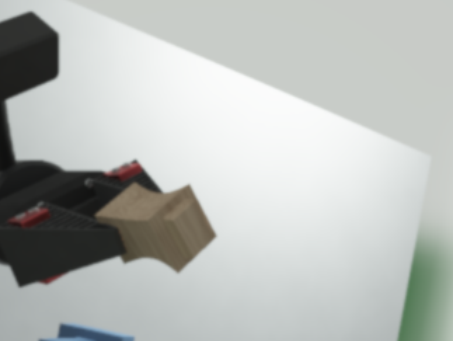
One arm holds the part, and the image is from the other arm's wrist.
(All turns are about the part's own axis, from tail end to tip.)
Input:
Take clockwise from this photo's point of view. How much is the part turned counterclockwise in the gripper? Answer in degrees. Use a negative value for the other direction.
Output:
11
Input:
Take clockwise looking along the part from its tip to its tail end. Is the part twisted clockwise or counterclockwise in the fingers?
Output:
Counterclockwise
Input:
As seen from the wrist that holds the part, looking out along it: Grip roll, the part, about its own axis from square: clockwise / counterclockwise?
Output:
Clockwise
